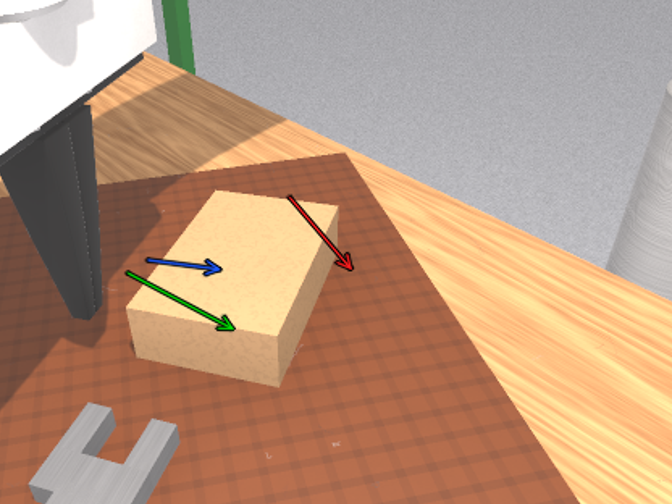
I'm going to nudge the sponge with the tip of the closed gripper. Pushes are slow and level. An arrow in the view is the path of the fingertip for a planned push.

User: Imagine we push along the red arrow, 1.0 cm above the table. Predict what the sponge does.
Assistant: It slides, and turns clockwise by about 30° (seen from above).
